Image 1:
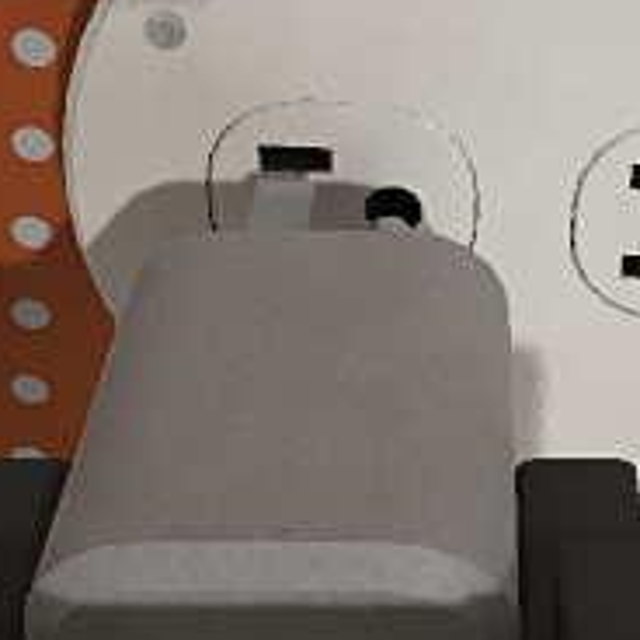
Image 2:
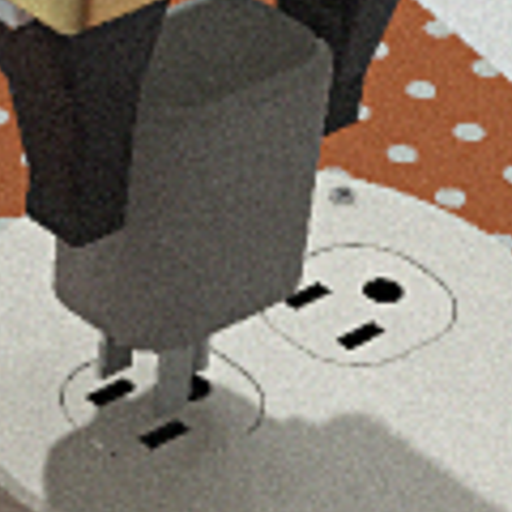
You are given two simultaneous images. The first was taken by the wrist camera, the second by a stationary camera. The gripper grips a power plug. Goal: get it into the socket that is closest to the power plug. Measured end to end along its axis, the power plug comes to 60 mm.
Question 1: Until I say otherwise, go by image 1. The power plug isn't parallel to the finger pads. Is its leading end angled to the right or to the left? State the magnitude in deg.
0°
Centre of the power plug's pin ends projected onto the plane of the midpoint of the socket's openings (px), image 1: [342, 208]
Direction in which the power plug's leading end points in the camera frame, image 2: [-0.01, 0.76, 0.65]
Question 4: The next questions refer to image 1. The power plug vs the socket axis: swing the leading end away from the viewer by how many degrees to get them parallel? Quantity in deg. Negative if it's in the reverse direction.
-3
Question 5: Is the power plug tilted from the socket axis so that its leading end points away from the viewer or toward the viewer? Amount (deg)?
3° away
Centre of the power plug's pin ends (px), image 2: [165, 380]
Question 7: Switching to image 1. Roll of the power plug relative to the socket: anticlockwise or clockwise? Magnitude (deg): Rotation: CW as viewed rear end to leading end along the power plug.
2° anticlockwise
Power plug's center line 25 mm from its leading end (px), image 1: [316, 383]
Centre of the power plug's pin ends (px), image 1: [337, 231]
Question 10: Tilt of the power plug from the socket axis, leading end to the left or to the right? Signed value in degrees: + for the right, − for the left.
-2
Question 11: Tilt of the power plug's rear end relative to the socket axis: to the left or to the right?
Right
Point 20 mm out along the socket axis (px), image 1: [318, 325]
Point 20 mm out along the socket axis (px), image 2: [173, 300]
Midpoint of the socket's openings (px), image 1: [342, 207]
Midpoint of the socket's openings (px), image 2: [162, 400]
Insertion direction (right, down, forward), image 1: [0.05, -0.54, 0.84]
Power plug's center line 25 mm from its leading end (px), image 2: [180, 248]
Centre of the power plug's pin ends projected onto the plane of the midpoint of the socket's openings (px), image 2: [162, 401]
